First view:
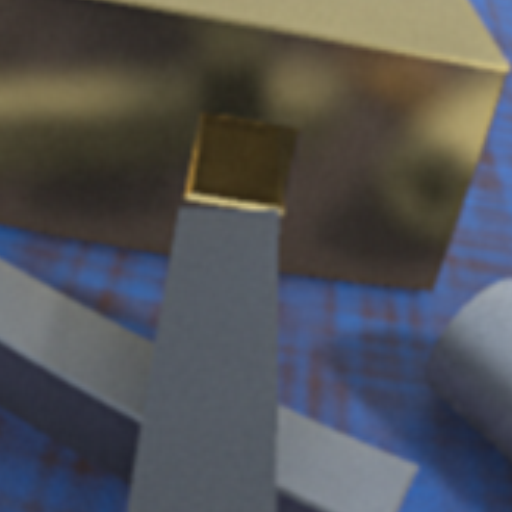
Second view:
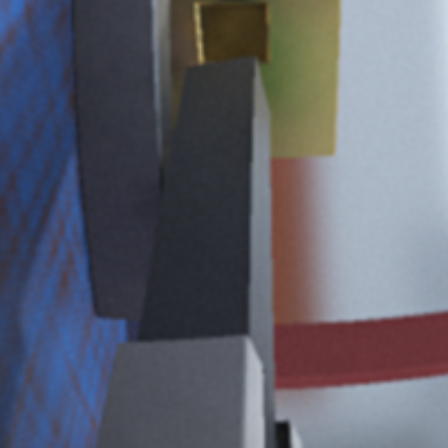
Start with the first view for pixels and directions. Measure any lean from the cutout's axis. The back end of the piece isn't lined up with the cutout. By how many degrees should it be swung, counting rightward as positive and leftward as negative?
+2°
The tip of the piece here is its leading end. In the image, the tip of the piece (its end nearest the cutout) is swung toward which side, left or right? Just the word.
right
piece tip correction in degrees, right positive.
-2
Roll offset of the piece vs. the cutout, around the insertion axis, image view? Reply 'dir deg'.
ccw 10
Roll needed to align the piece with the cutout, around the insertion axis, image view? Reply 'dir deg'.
cw 10
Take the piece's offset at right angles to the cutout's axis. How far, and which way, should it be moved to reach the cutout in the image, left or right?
2.2 mm right
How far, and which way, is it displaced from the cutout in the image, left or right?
2.2 mm left
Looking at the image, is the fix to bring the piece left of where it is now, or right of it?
The fix is to bring it right.
